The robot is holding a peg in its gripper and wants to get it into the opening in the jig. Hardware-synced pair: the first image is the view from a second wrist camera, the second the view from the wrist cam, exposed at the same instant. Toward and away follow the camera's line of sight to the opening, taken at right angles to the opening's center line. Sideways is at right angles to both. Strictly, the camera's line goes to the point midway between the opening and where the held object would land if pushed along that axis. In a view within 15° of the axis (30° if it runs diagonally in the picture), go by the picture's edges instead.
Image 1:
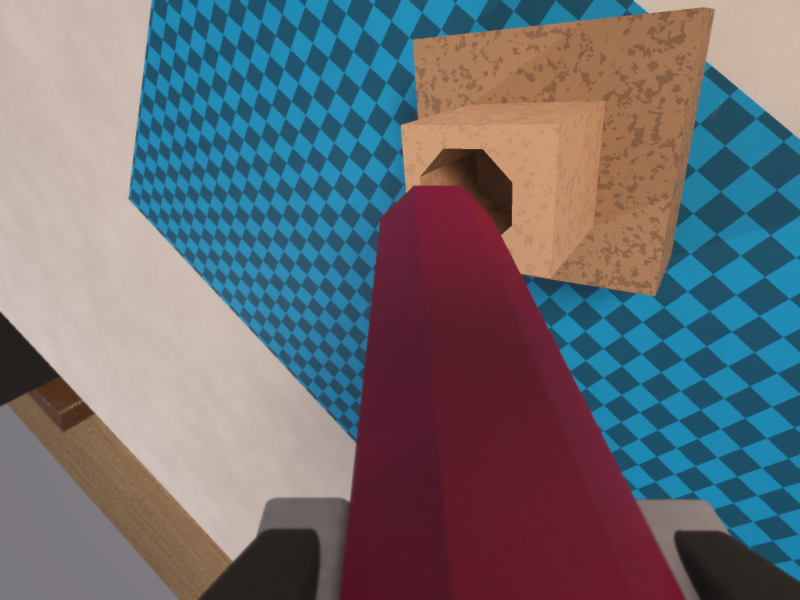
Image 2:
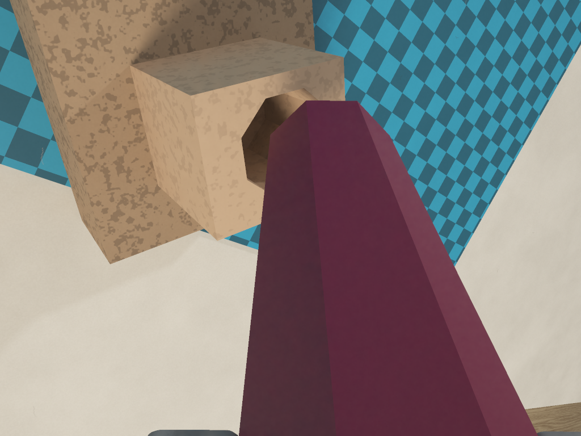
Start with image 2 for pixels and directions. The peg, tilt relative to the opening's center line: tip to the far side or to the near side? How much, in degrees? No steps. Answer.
far side, 28 degrees

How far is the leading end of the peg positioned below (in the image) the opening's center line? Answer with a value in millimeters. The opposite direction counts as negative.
-1.5

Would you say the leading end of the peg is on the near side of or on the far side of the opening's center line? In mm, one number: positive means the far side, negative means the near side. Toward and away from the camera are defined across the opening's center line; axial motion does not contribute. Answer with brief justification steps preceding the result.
Image 2: tip at (328, 157), opening at (289, 144)
Image 1: tip at (435, 238), opening at (464, 200)
Let g be the gap along the axis, d the offset away from image 2's camera, and s the offset downward in image 2
s ≈ -1.5 mm
In image 2 it looks 9.8 mm out along the axis: 0.61 g + 0.8 d + 0.01 s = 9.8
In image 1 it looks 4.5 mm across the axis (down is positive): -0.94 d - 0.35 s = 4.5
Solving: g = 21.6 mm, d = -4.2 mm
So: -4.2
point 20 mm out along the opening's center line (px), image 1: (429, 221)
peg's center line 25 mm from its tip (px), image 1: (442, 281)
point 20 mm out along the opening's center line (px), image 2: (333, 166)
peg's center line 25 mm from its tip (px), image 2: (336, 203)
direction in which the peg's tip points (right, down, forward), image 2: [0.00, -0.48, 0.88]
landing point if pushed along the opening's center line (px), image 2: (281, 134)
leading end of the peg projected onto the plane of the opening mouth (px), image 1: (472, 214)
